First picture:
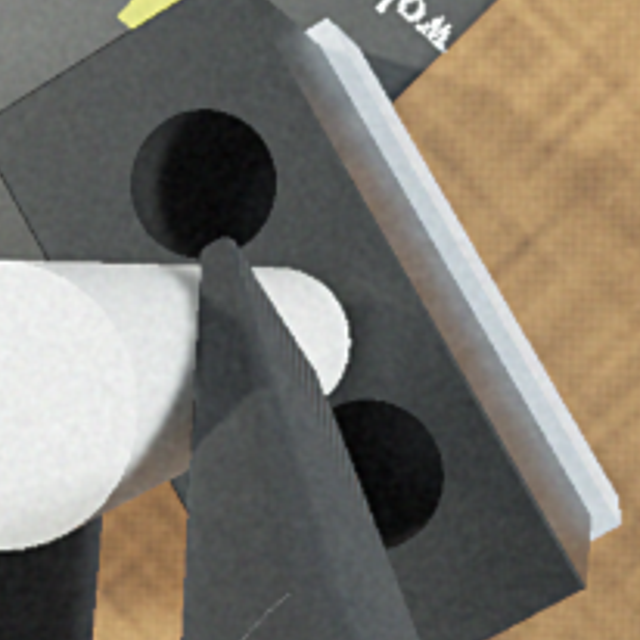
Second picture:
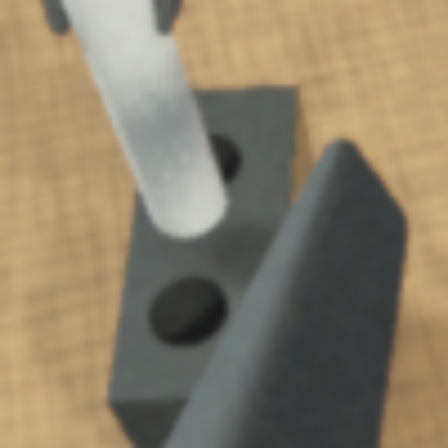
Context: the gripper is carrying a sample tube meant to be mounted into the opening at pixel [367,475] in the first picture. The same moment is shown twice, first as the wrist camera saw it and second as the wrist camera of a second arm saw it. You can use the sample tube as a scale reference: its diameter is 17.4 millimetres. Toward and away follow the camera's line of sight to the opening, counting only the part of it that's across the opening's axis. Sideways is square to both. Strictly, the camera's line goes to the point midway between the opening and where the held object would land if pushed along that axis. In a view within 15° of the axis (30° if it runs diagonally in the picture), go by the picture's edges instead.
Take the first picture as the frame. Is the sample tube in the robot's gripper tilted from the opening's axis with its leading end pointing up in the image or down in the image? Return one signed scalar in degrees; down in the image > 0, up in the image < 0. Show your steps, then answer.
Leading end at x=276, y=341
50 mm back along its center line: x=193, y=360
If it were straight, that would be at x=181, y=354
The difference has a component of 6.1 px down in the image
At about 10.9 px/mm, that's 6.1 / 10.9 = 0.6 mm
Its rear end leans asin(0.6 / 50) = 1° that way, so its leading end points up in the image
=> -1
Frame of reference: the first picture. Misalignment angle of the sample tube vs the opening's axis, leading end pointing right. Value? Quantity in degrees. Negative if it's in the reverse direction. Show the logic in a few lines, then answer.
Leading end at x=276, y=341
50 mm back along its center line: x=193, y=360
If it were straight, that would be at x=181, y=354
The difference has a component of 12.4 px right
At about 10.63 px/mm, that's 12.4 / 10.63 = 1.2 mm
Its rear end leans asin(1.2 / 50) = 1° that way, so its leading end points left
=> -1
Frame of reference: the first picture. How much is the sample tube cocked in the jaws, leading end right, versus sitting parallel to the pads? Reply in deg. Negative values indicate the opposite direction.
-2
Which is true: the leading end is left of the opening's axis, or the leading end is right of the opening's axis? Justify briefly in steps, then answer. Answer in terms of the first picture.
Leading end at x=276, y=341, opening at x=367, y=475
Gap along the axis ≈ 10.2 mm
Pushed straight in, it lands at x=291, y=339
Its miss has a component of 76.2 px left
Scale that way ≈ 8.05 px/mm
Offset = 76.2 / 8.05 = 9.5 mm
=> Left
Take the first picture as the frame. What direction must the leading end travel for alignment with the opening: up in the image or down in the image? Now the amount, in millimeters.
16.6 mm down
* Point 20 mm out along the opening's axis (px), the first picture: x=344, y=492
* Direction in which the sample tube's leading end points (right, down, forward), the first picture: [0.19, -0.03, 0.98]
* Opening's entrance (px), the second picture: x=204, y=163
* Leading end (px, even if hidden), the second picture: x=189, y=207
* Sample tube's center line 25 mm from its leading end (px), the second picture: x=167, y=146
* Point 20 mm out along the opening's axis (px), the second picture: x=189, y=118
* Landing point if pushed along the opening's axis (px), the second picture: x=197, y=229
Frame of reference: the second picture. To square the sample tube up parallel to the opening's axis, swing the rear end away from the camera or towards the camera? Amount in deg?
1° towards
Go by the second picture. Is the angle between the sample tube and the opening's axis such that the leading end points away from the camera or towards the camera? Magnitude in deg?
1° towards
